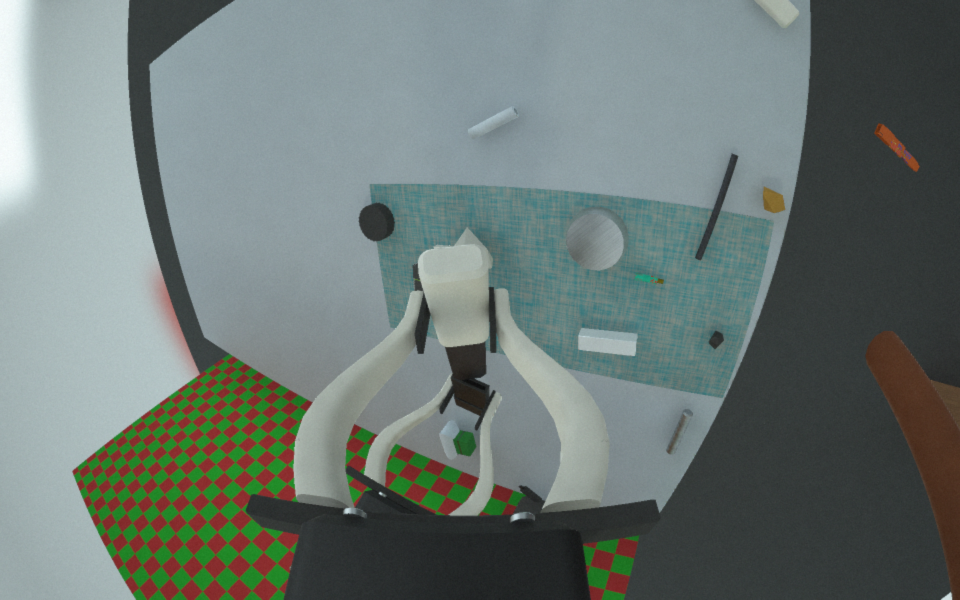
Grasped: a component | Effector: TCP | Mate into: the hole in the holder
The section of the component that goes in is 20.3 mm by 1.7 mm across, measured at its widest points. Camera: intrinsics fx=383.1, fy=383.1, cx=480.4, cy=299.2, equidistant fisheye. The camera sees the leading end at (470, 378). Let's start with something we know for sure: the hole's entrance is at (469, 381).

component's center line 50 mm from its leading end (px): (466, 349)
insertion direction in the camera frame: [0.01, 0.50, 0.87]
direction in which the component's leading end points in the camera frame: [0.02, 0.48, 0.87]
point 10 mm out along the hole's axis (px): (469, 376)
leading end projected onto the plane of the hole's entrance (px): (470, 378)

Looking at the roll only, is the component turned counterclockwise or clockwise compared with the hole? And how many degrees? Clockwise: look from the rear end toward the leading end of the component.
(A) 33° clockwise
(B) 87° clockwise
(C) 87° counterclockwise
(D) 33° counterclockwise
D

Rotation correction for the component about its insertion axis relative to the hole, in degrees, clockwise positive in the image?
+33

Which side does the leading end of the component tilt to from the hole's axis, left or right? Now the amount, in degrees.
right, 1°

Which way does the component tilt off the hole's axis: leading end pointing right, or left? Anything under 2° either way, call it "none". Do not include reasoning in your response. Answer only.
none

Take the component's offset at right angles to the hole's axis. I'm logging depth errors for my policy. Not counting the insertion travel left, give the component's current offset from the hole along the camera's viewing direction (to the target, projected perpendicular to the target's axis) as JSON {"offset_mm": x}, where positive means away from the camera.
{"offset_mm": 2.0}

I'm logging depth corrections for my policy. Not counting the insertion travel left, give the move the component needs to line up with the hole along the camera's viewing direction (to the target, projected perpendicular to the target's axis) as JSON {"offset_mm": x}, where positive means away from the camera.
{"offset_mm": -2.0}

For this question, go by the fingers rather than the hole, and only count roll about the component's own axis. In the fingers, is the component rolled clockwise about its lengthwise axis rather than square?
no
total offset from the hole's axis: 2.1 mm
